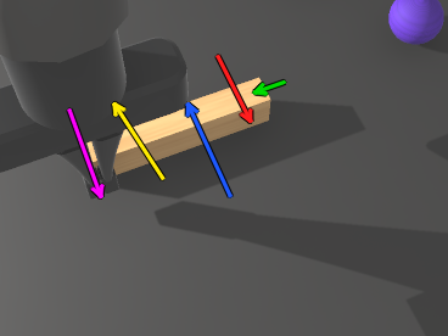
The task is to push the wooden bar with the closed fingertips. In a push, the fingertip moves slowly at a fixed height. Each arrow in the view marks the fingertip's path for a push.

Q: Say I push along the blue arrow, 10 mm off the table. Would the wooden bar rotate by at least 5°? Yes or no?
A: Yes

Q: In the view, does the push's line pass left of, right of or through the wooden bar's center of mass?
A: Right of it

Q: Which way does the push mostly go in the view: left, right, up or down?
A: up

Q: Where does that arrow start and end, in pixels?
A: From [230, 195] to [188, 104]
